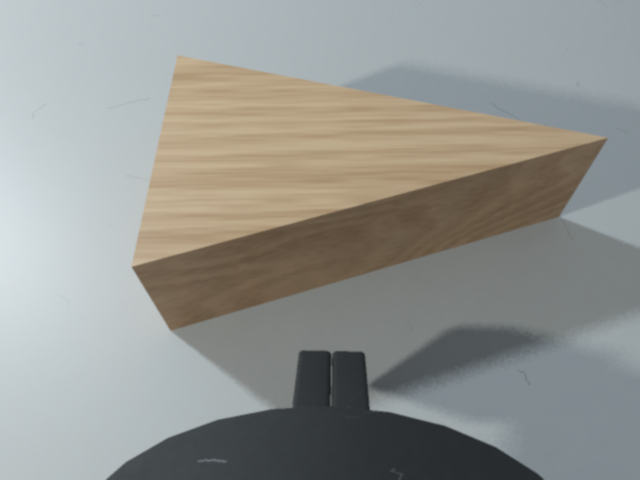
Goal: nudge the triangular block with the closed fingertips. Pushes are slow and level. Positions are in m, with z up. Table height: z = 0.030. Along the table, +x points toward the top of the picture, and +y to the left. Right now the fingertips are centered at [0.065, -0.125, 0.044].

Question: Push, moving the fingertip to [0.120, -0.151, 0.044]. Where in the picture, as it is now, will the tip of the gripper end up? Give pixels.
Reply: [415, 192]

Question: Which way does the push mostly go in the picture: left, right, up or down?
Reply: up

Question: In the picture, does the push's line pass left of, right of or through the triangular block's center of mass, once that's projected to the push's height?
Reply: Right of it

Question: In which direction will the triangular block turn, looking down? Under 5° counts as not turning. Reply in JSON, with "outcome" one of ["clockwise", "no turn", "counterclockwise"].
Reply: {"outcome": "counterclockwise"}

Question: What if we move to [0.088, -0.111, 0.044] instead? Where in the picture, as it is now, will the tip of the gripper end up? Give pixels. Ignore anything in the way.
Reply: [276, 290]

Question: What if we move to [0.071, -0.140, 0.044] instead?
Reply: [394, 352]

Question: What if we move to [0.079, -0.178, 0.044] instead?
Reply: [541, 319]

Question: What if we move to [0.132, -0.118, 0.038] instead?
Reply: [305, 176]
